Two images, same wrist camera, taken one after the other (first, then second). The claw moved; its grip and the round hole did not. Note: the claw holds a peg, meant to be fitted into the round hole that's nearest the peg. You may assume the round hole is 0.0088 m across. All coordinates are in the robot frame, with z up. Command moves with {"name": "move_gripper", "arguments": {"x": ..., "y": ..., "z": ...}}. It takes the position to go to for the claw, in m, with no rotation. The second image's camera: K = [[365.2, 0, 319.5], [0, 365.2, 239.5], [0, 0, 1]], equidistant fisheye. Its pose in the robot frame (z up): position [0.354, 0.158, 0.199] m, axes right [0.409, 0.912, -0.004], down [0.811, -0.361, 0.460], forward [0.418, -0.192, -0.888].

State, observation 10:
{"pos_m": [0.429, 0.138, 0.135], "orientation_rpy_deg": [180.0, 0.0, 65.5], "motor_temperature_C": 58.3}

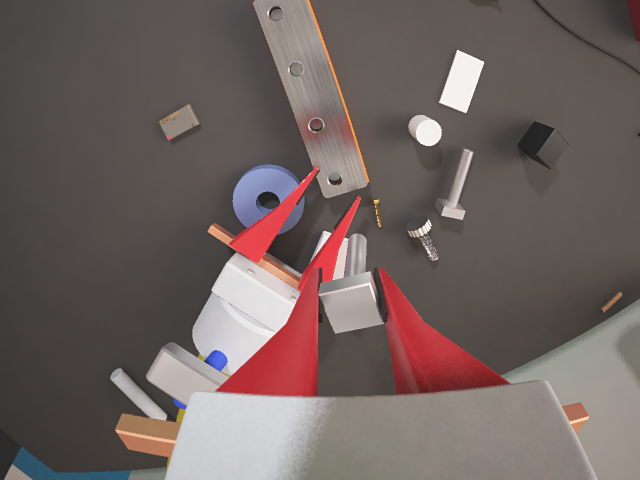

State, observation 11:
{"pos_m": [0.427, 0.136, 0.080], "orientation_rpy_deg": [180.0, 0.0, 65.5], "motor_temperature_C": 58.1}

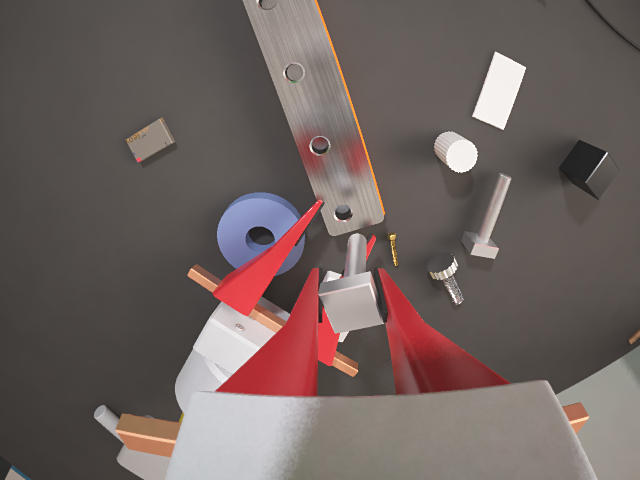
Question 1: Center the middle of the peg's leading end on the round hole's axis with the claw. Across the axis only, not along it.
{"name": "move_gripper", "arguments": {"x": 0.425, "y": 0.132, "z": 0.080}}
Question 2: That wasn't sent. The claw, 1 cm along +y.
{"name": "move_gripper", "arguments": {"x": 0.427, "y": 0.146, "z": 0.080}}
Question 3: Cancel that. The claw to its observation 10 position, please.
{"name": "move_gripper", "arguments": {"x": 0.429, "y": 0.138, "z": 0.135}}
